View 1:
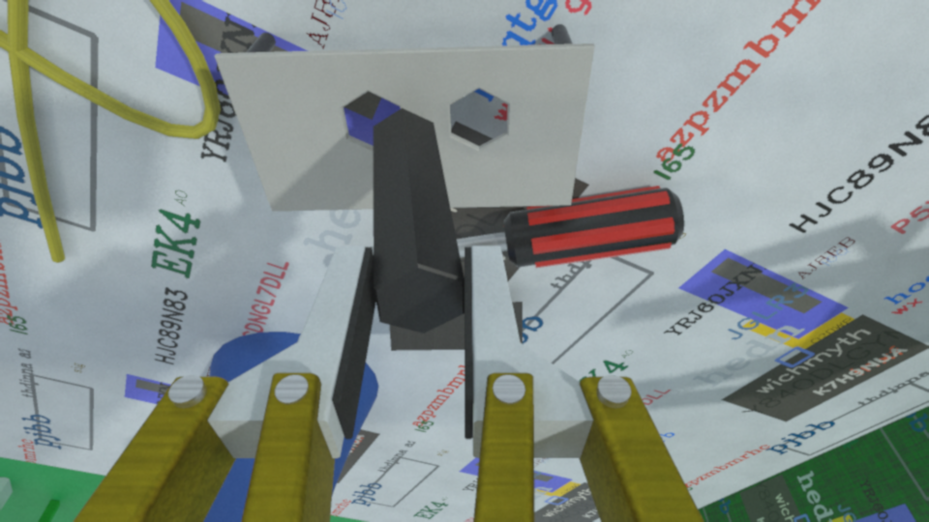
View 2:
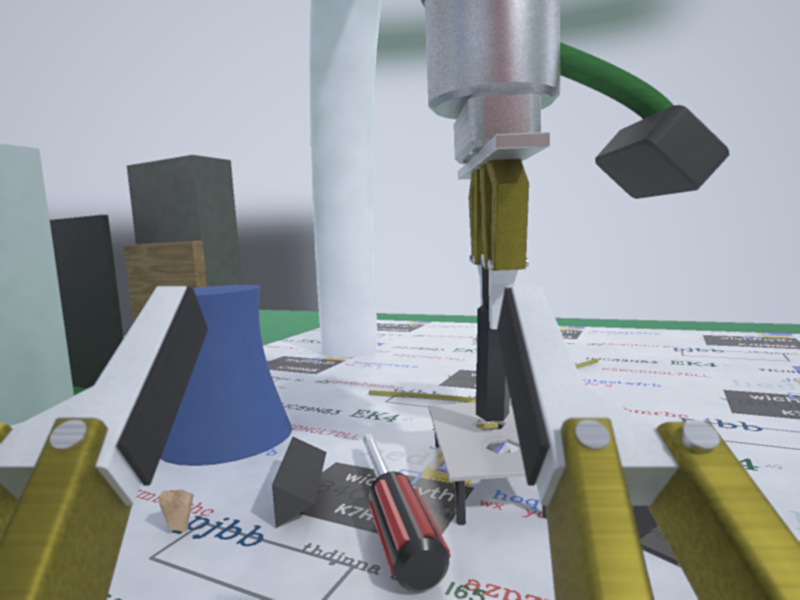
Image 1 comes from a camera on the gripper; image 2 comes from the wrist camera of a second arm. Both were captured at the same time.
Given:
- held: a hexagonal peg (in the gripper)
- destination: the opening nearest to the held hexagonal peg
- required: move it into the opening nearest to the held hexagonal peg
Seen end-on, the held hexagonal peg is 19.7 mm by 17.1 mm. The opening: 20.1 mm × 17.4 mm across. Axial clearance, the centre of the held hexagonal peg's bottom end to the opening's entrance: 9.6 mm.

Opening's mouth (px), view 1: (373, 123)
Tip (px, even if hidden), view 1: (404, 139)
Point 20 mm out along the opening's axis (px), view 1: (363, 159)
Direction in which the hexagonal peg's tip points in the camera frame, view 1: [-0.14, -0.67, 0.73]
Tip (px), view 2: (492, 414)
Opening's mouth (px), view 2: (489, 424)
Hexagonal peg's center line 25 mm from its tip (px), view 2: (493, 374)
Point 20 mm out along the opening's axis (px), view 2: (488, 392)
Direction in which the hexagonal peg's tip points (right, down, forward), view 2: [0.02, 0.96, 0.26]
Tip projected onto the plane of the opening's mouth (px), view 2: (492, 430)
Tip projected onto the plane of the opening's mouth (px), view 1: (407, 123)
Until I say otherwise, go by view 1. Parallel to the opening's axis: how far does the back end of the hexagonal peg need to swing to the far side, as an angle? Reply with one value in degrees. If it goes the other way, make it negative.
4
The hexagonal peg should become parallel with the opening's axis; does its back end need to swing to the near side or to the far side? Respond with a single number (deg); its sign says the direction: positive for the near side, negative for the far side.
-4
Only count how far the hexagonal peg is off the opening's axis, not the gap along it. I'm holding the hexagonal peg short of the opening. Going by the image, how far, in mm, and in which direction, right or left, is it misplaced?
9.9 mm, right
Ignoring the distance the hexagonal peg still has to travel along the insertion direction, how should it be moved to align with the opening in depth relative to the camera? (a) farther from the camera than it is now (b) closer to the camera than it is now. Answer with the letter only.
a
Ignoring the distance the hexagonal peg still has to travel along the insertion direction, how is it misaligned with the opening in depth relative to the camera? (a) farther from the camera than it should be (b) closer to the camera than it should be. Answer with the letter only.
b
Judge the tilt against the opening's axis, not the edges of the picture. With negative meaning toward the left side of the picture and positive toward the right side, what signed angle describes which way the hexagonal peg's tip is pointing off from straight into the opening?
-7°
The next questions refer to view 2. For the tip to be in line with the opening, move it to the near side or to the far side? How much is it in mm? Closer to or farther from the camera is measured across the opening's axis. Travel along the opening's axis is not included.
10.2 mm to the far side
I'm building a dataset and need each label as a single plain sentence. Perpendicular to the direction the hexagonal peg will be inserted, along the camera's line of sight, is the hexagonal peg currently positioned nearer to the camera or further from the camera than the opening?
It is positioned nearer to the camera.
